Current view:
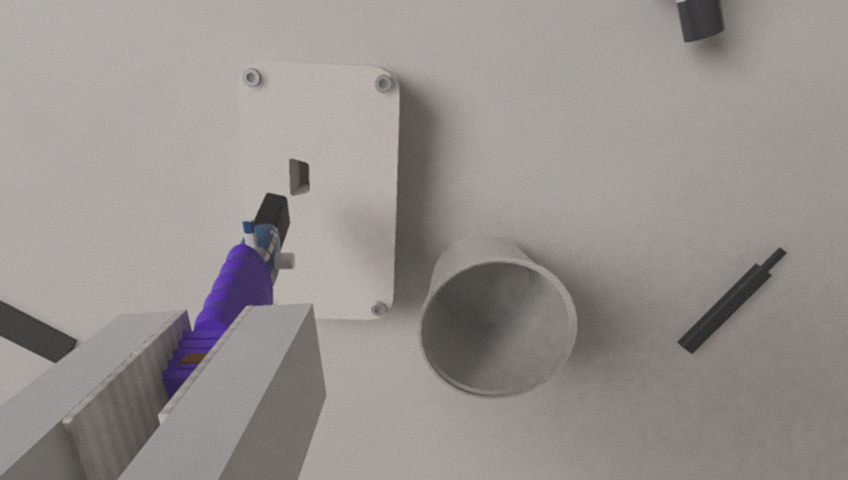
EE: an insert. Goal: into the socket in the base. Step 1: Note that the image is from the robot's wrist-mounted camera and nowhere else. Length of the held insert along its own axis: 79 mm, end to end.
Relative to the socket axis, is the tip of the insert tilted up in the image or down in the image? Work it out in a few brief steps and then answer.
Tip at [278, 210]
50 mm back along its center line: [239, 310]
If it were straight, that would be at [228, 269]
The difference has a component of 43.9 px down in the image
At about 3.95 px/mm, that's 43.9 / 3.95 = 11.1 mm
Its back end leans asin(11.1 / 50) = 13° that way, so its tip points up in the image
Answer: Up

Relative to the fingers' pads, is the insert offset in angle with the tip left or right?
Left

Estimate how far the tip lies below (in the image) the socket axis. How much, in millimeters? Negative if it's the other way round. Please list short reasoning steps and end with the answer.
Tip at [278, 210], socket at [299, 177]
Gap along the axis ≈ 25.3 mm
Pushed straight in, it lands at [295, 191]
Its miss has a component of 13.5 px down in the image
Scale that way ≈ 2.72 px/mm
Offset = 13.5 / 2.72 = 5.0 mm
Answer: 5.0
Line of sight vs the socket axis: 17°
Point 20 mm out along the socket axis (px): [287, 190]
